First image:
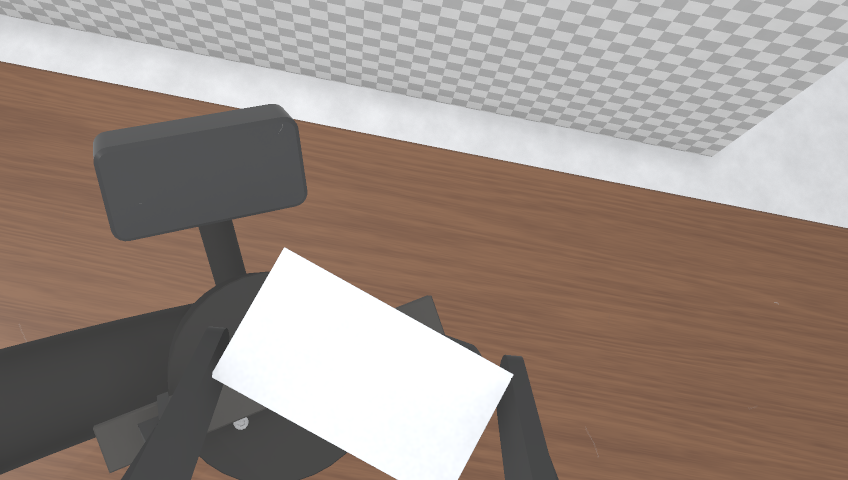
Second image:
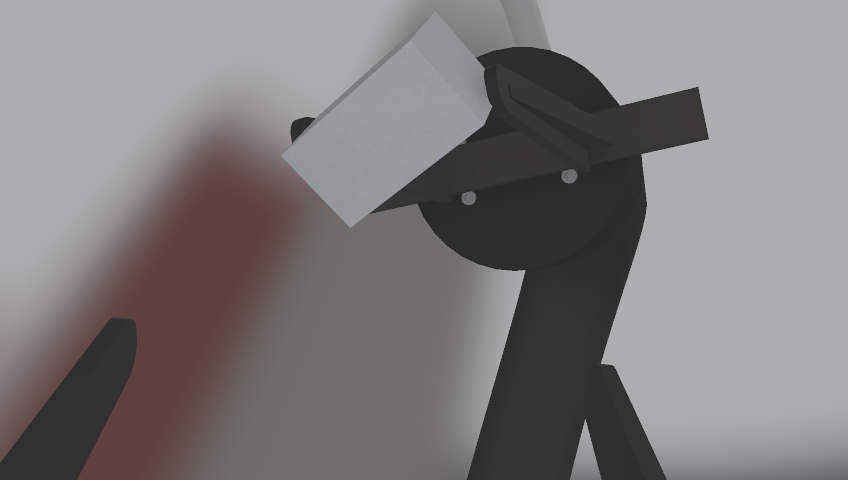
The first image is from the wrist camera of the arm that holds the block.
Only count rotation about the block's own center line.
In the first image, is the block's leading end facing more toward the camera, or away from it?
Away
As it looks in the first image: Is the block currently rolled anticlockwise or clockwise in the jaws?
Clockwise
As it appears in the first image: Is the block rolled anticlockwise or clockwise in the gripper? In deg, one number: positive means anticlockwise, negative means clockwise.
-23
